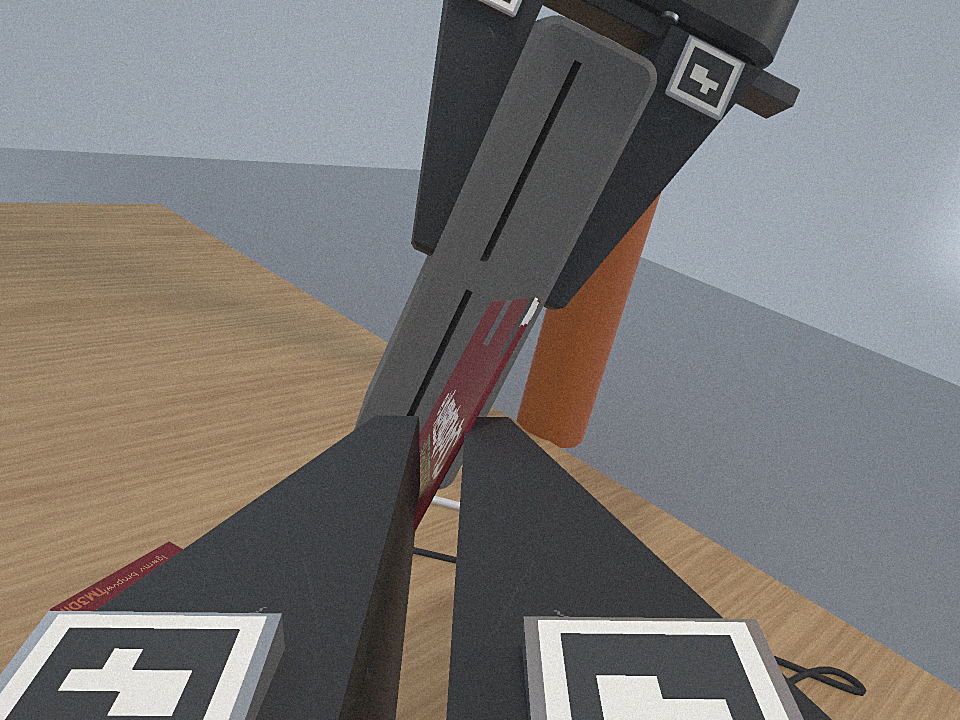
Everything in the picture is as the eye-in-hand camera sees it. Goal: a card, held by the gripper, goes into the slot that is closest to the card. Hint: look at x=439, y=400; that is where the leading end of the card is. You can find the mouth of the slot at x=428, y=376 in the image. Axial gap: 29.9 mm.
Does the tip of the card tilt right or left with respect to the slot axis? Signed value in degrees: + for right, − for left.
-1
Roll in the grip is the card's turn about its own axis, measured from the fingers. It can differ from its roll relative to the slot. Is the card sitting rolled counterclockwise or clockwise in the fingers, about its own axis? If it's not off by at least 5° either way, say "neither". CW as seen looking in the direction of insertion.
Clockwise
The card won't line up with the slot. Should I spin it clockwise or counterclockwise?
Spin it 4° counterclockwise.
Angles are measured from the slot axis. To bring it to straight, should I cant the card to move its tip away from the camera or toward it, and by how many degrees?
Tip toward the camera, 18°
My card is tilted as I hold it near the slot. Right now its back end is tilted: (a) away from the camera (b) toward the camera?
b
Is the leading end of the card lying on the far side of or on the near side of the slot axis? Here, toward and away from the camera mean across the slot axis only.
Near side
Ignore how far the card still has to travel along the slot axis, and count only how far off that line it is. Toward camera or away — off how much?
7 mm toward the camera.
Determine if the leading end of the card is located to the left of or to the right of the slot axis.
Right
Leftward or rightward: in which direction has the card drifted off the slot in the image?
Rightward
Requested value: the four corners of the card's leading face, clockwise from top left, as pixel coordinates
x=487, y=306, x=491, y=308, x=391, y=493, x=387, y=491
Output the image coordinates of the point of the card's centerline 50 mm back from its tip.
x=441, y=431
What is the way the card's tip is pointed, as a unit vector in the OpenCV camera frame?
[-0.06, -0.06, 1.00]
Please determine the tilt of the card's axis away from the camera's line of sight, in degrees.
6°
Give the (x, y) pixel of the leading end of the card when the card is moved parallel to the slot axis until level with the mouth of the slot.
x=444, y=355
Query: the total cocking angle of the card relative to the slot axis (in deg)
18°
